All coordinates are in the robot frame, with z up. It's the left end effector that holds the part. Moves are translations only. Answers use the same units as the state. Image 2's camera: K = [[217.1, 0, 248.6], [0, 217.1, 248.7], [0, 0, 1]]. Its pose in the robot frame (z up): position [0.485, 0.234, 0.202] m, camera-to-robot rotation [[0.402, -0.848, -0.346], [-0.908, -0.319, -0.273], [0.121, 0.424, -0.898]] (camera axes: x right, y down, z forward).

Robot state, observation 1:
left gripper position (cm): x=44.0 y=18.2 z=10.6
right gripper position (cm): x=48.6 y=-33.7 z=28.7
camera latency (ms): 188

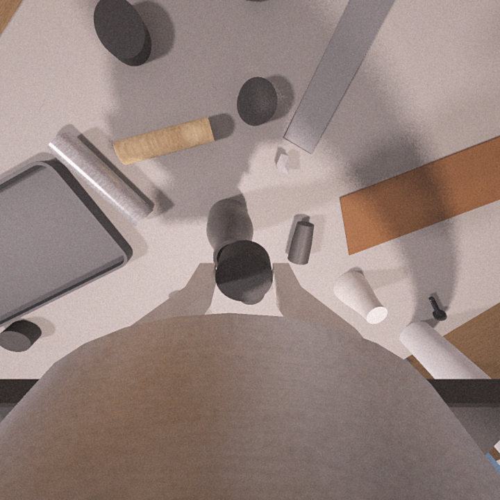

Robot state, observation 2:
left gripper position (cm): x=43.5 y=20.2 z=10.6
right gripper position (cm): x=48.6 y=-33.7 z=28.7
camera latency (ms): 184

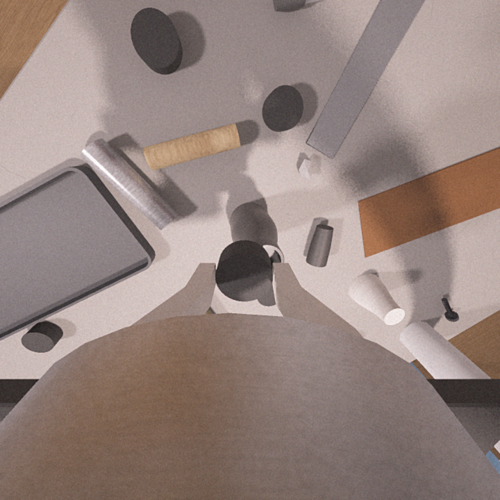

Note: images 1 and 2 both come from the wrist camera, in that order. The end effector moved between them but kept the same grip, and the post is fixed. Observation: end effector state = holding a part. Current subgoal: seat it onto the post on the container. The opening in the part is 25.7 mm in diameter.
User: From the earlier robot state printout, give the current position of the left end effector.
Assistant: x=43.5 y=20.2 z=10.6
